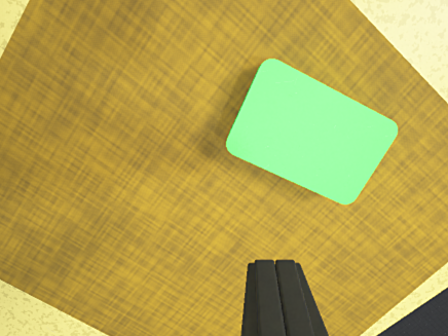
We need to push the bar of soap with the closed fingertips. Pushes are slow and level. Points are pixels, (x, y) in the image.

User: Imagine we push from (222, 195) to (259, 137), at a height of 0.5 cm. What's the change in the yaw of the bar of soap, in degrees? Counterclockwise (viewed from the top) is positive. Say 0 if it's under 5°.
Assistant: -18
